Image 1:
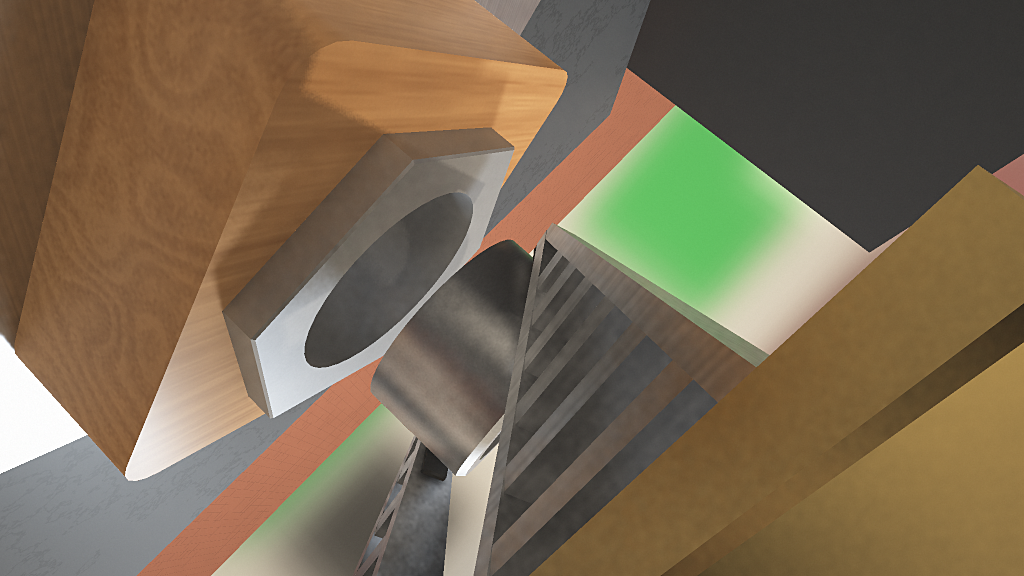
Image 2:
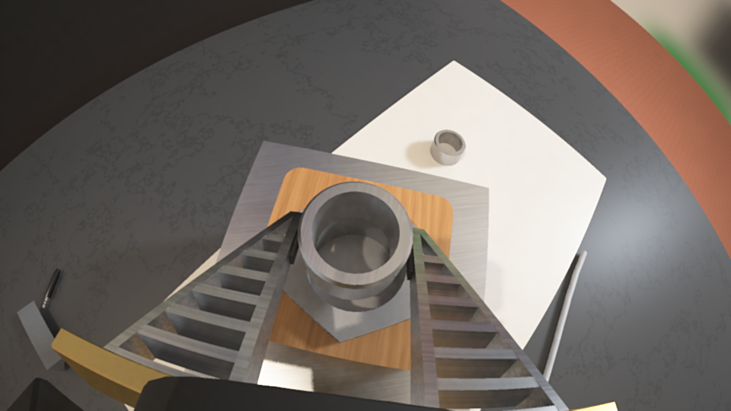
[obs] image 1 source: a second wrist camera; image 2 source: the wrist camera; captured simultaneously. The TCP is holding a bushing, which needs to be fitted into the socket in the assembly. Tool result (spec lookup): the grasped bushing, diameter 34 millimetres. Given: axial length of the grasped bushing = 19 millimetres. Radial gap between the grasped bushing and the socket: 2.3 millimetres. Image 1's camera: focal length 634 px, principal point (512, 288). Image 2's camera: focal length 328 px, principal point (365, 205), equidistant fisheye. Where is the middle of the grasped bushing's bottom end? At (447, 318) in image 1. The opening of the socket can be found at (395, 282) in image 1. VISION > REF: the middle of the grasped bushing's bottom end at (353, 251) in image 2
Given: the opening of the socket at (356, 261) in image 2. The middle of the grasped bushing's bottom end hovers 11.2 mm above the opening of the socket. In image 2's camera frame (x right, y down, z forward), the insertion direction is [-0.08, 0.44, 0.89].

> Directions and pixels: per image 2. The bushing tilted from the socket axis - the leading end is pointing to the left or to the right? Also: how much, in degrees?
0 deg
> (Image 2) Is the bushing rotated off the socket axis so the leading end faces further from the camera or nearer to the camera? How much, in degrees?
0 deg
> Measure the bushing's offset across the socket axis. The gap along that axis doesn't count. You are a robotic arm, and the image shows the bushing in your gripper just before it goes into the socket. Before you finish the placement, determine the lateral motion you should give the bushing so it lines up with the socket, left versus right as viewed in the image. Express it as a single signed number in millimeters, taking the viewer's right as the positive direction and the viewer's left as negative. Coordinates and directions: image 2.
+1.8 mm
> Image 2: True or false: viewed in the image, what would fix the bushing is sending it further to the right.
True
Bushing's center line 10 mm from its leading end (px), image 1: (491, 359)
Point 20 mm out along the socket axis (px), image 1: (481, 361)
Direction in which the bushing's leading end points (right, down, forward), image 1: [-0.74, -0.65, 0.18]
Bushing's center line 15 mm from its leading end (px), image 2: (355, 235)
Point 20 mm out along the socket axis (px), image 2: (359, 243)
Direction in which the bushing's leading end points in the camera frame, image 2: [-0.08, 0.44, 0.90]
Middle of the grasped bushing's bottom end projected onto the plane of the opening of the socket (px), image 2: (351, 260)
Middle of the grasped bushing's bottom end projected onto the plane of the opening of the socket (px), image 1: (399, 275)
